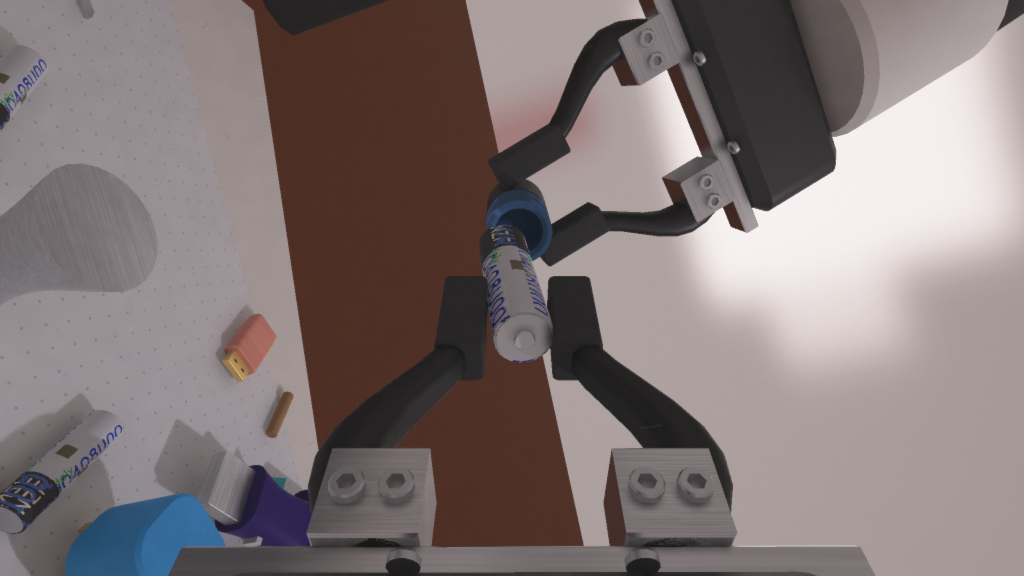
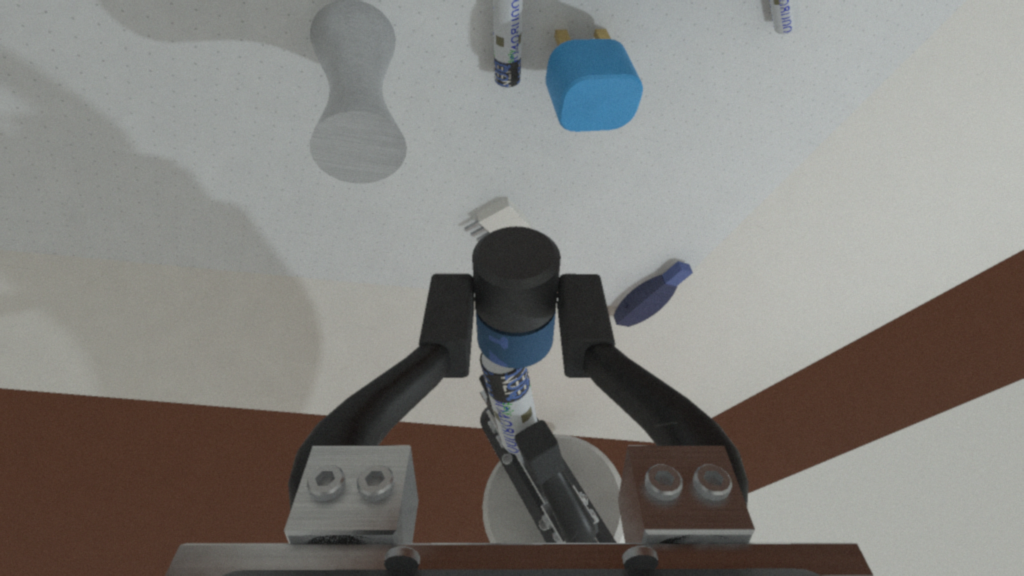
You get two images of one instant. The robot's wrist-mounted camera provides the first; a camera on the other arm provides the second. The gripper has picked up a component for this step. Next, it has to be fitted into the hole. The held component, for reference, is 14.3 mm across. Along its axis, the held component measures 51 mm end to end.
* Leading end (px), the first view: [502, 245]
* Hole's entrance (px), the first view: [519, 233]
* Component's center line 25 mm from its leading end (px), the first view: [511, 285]
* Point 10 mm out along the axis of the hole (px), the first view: [520, 243]
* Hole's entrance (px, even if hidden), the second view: [515, 336]
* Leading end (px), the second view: [502, 356]
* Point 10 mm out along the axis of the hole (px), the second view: [514, 356]
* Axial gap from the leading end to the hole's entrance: 16 mm
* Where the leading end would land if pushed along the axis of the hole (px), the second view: [501, 324]
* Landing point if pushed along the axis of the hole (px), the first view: [501, 229]

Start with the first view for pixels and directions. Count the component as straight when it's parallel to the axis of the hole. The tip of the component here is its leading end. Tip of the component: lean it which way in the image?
Right

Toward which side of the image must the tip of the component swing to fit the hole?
Right

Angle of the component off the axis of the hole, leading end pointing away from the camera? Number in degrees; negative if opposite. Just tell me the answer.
-6

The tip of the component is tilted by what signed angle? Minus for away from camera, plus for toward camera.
+6°

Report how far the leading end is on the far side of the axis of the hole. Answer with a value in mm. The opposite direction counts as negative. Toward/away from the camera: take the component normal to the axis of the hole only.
-2

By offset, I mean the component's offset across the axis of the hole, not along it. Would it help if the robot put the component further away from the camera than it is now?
Yes

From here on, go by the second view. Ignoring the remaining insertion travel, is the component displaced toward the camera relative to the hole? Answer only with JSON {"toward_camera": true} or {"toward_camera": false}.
{"toward_camera": false}

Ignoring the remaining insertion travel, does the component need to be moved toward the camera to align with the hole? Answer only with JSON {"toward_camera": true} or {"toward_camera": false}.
{"toward_camera": true}
